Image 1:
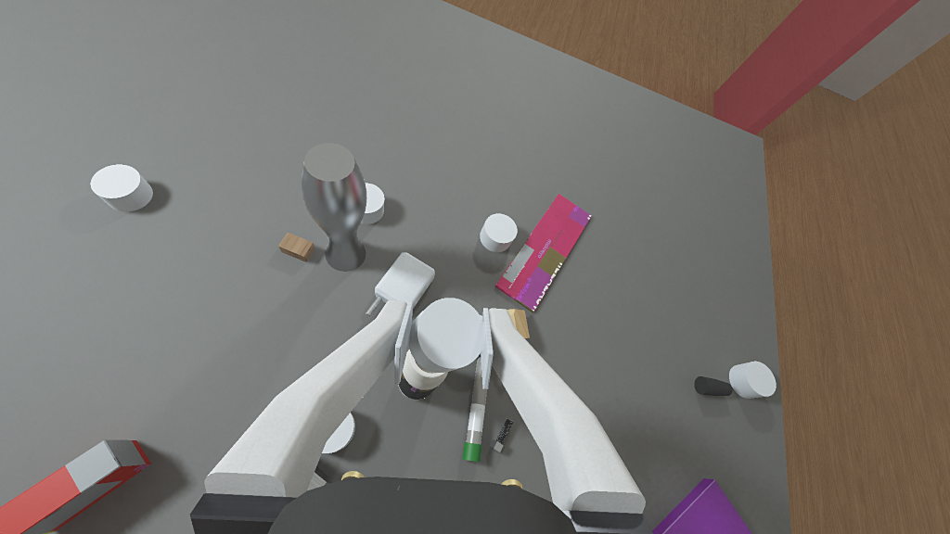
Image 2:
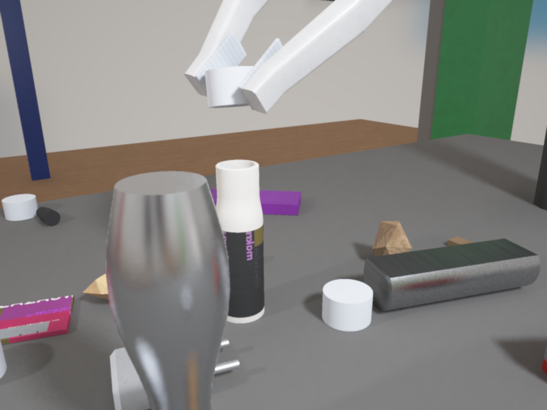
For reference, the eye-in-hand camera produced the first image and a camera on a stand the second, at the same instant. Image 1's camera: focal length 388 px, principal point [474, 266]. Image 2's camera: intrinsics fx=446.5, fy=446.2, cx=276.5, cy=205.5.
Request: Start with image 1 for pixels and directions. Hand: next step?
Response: Tilt the held cap's tail end 8° left and 3° up in the image, pivoting on its bottom. Move the held cap 0.7 mm right. Then slide it straight on.
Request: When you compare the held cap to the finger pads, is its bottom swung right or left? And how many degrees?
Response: left, 16°
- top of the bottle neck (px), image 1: [432, 354]
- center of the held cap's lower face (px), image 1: [439, 339]
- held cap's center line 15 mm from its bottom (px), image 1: [449, 333]
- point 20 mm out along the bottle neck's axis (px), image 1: [437, 346]
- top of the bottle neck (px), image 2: [237, 164]
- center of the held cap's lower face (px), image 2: [236, 105]
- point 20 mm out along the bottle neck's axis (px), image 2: [236, 130]
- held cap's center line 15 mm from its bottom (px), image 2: [233, 78]
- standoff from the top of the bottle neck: 33.7 mm
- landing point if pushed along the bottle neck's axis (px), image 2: [238, 164]
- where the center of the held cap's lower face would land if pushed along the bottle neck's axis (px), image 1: [431, 354]
